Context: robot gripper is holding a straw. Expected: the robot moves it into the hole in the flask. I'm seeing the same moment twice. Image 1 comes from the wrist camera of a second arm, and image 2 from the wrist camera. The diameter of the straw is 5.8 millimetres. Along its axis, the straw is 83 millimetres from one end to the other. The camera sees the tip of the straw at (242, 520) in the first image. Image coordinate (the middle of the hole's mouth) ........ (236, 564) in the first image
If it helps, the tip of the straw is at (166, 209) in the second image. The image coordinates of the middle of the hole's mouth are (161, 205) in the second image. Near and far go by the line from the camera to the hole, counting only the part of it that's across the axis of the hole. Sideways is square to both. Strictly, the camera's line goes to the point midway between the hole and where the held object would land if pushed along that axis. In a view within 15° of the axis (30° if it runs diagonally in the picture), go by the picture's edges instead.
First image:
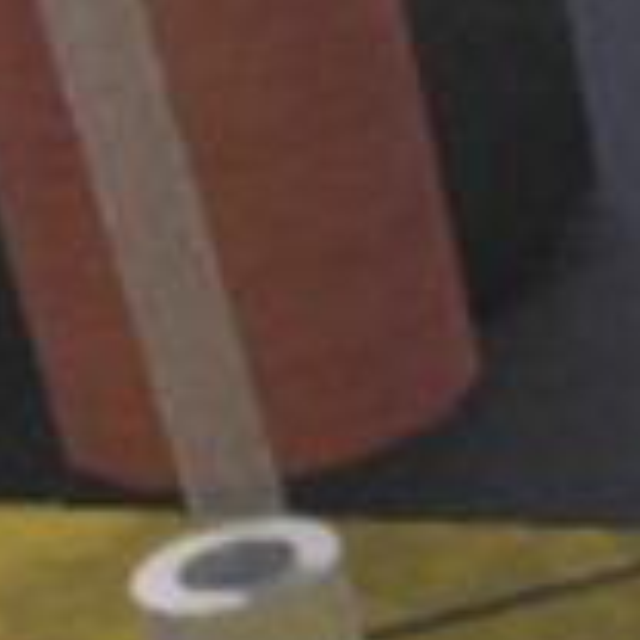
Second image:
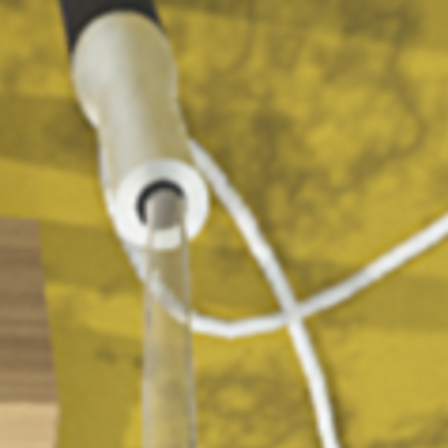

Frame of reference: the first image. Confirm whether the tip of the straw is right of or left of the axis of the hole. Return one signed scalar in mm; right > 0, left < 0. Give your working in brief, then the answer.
Leading end at (242, 520), hole at (236, 564)
Gap along the axis ≈ 3.3 mm
Pushed straight in, it lands at (252, 558)
Its miss has a component of 16.3 px right
Scale that way ≈ 15.37 px/mm
Offset = 16.3 / 15.37 = 1.1 mm
So: 1.1
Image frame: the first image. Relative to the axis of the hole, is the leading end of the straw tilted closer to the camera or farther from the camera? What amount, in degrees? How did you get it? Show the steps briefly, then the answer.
If it were straight, the straw would be seen about 65° from end-on
It's seen about 72° from end-on
Its rear end leans 72 - 65 = 7° farther from the camera, so its leading end points closer to the camera
So: 7 deg closer
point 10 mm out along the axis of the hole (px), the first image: (205, 445)
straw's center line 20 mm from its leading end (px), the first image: (167, 265)
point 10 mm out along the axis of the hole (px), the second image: (171, 239)
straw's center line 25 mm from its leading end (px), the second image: (167, 297)
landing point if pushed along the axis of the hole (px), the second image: (163, 198)
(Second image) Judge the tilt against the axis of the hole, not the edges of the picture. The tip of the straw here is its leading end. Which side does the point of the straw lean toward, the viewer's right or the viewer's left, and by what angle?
The viewer's right, 7°
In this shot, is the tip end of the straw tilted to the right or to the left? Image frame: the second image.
It's tilted to the right.
